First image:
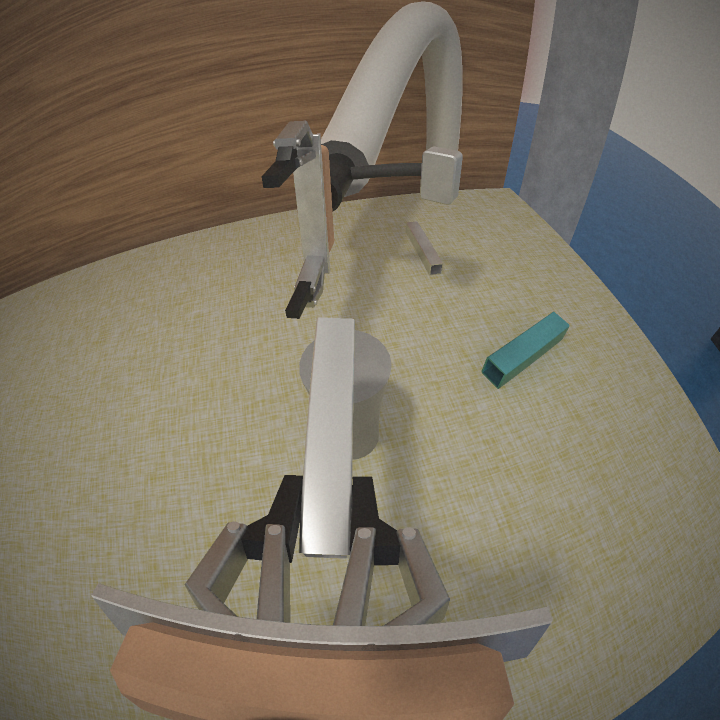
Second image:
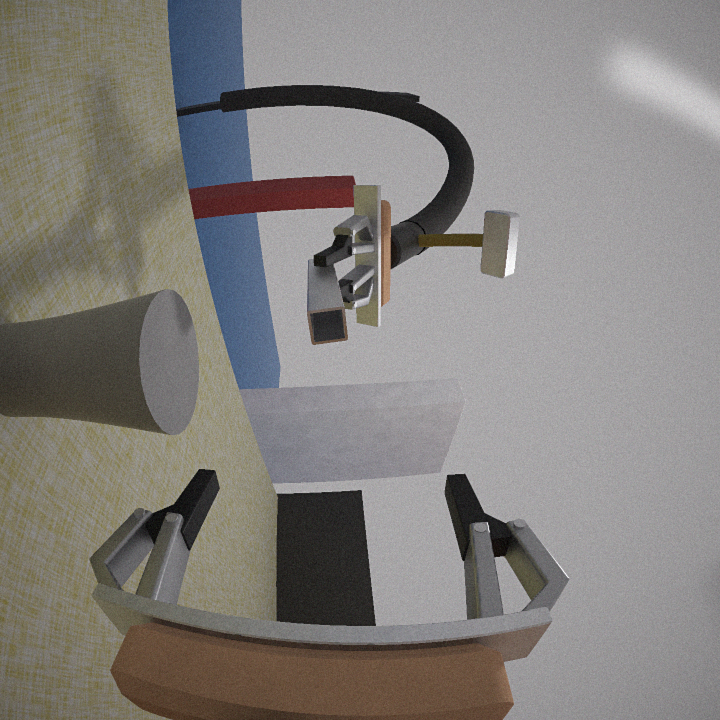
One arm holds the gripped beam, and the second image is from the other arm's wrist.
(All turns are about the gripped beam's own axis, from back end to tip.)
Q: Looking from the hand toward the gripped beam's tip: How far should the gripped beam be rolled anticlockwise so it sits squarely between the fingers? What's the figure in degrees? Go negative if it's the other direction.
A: 4

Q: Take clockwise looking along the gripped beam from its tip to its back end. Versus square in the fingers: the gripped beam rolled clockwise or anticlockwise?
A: Anticlockwise

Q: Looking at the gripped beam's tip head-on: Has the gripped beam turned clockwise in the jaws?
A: No

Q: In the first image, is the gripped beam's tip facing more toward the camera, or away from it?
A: Away
